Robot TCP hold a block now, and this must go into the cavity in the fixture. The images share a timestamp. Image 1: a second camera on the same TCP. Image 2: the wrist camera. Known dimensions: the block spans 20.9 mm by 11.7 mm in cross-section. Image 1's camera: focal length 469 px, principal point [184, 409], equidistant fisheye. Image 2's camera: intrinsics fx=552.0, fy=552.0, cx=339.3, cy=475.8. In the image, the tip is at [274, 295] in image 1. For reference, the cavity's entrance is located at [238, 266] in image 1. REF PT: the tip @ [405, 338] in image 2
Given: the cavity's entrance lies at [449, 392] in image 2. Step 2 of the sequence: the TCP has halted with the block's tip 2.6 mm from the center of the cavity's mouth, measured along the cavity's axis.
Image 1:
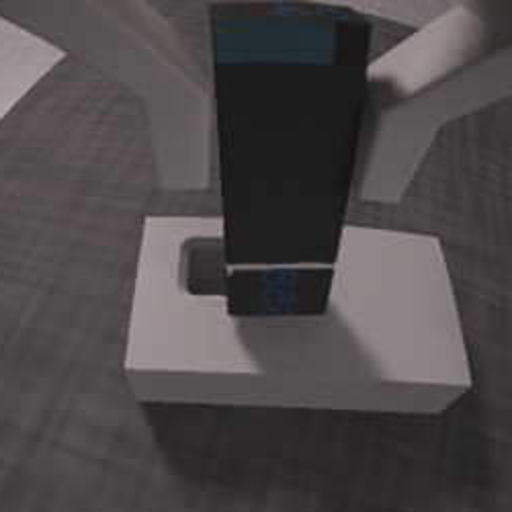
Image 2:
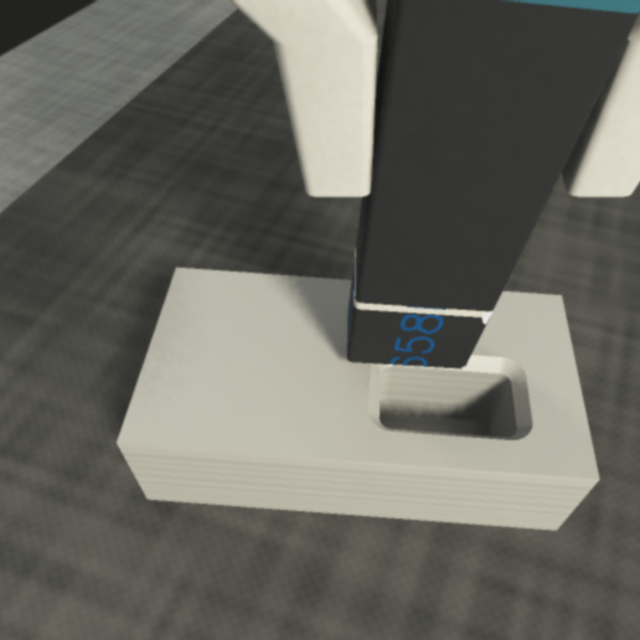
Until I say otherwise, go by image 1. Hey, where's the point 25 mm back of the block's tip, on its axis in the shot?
[281, 202]
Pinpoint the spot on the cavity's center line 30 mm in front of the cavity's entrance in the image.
[243, 168]
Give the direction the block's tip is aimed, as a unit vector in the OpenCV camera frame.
[0.10, 0.48, 0.87]
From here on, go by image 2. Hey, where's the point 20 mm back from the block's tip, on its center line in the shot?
[431, 252]
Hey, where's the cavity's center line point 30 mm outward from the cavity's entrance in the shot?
[497, 237]
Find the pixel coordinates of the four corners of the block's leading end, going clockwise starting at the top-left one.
[347, 307], [462, 315], [466, 369], [346, 362]
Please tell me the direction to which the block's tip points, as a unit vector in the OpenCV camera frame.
[-0.07, 0.39, 0.92]
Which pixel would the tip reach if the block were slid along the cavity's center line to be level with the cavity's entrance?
[403, 348]
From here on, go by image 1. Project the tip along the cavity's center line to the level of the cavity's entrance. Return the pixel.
[273, 302]
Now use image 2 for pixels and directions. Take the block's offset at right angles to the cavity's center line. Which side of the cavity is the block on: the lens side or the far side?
the far side
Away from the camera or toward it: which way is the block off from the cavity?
away
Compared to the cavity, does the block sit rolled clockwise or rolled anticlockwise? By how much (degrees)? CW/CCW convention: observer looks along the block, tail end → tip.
3° anticlockwise
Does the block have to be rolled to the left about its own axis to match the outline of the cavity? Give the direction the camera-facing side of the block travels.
yes
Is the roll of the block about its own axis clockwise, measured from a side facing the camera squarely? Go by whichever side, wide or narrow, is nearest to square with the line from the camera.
no
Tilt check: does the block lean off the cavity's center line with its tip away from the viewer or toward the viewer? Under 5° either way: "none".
away
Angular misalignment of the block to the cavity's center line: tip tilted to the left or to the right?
left
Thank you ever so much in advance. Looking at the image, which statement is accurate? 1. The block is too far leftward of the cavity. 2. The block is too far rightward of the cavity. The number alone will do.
1
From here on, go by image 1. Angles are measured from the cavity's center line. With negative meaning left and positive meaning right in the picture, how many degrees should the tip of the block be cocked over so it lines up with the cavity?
-4°
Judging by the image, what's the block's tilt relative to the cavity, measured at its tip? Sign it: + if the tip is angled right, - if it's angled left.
4°
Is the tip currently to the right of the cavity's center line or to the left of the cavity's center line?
right
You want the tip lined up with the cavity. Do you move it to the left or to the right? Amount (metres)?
0.0089 m left
